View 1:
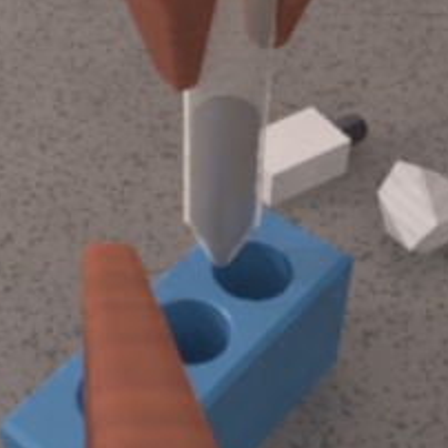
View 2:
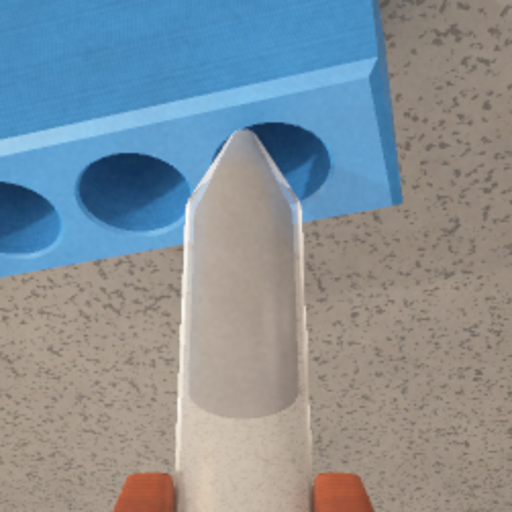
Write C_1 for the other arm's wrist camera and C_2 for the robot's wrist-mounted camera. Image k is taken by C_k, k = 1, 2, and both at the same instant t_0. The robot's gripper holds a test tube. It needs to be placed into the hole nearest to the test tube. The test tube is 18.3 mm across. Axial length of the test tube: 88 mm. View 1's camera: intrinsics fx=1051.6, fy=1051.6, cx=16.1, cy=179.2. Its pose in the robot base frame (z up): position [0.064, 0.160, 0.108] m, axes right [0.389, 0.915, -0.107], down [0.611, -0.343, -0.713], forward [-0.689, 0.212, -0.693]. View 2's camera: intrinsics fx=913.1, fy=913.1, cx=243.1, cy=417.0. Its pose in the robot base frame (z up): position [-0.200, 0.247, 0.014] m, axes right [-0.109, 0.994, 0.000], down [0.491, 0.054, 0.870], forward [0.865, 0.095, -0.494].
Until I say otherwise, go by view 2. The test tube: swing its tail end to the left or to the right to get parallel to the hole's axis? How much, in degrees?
0°
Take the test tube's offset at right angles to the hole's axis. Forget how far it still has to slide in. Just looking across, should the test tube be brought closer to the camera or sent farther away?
farther away
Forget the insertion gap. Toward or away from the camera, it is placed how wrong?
Too much toward the camera
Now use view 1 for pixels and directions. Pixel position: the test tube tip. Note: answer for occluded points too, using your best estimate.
[220, 260]
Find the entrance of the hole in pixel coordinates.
[253, 269]
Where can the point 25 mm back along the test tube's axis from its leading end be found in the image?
[223, 192]
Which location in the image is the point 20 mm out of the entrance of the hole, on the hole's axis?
[257, 215]
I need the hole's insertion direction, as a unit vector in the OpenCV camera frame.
[0.11, 0.71, 0.69]
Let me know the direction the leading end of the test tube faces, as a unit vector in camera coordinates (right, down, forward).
[0.11, 0.71, 0.69]
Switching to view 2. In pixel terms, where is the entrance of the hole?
[272, 169]
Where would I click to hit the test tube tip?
[243, 139]
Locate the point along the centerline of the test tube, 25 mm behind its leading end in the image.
[243, 256]
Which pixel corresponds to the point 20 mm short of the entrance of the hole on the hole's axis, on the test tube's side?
[274, 260]
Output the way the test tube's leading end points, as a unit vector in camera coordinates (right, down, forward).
[0.00, -0.87, 0.49]
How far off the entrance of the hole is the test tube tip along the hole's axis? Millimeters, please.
0 mm
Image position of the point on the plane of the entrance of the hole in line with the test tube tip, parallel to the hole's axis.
[243, 139]
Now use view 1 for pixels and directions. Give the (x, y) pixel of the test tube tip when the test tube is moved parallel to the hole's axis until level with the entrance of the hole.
[220, 260]
